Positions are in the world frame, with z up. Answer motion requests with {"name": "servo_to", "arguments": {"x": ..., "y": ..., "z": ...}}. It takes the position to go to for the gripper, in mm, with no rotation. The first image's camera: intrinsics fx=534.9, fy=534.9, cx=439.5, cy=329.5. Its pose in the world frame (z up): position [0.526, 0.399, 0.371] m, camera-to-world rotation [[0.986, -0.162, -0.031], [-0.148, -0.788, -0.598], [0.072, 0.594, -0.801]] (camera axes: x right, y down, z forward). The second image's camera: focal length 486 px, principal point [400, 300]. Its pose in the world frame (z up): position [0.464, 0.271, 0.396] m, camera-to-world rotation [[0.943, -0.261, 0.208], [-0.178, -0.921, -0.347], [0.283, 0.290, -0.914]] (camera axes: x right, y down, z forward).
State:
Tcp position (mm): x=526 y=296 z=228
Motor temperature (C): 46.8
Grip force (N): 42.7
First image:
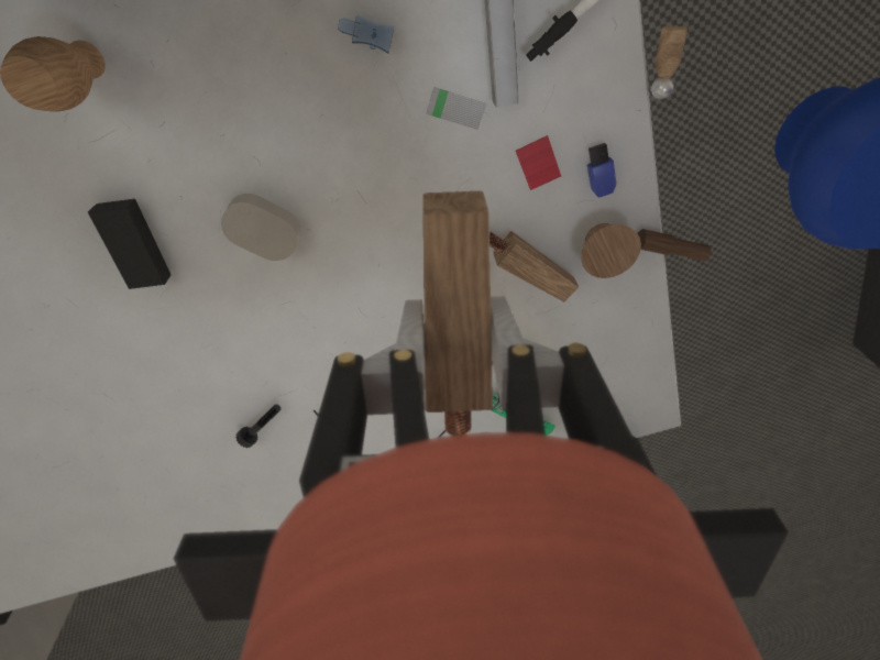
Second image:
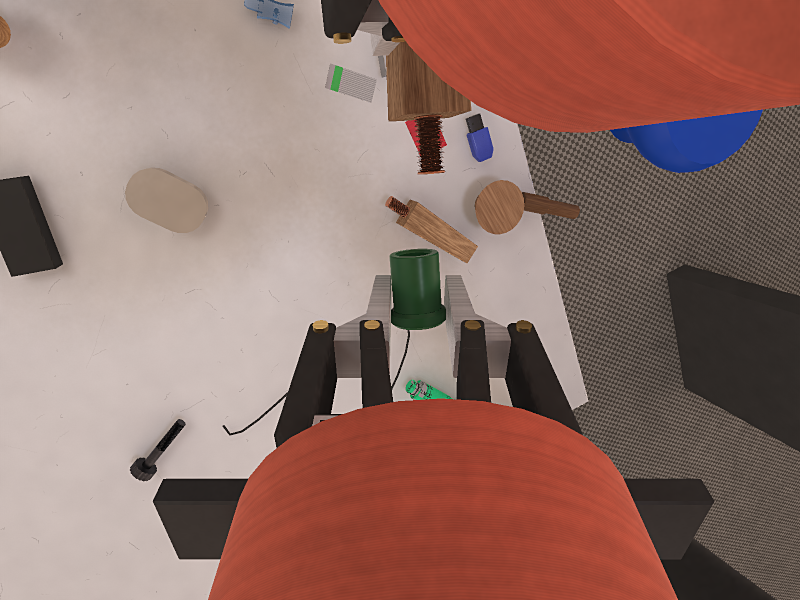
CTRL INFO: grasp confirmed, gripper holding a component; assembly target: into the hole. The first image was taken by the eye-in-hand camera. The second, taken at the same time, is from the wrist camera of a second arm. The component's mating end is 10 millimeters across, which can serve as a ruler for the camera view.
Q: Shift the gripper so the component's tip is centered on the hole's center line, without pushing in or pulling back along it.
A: {"name": "servo_to", "arguments": {"x": 516, "y": 297, "z": 232}}
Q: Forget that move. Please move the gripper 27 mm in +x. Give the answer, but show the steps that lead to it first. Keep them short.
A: Now at x=526 y=296 z=228
Move by x=27 y=0 z=0
x: 526 + 27 = 553
y: 296 + 0 = 296
z: 228 + 0 = 228
Answer: {"name": "servo_to", "arguments": {"x": 553, "y": 296, "z": 228}}
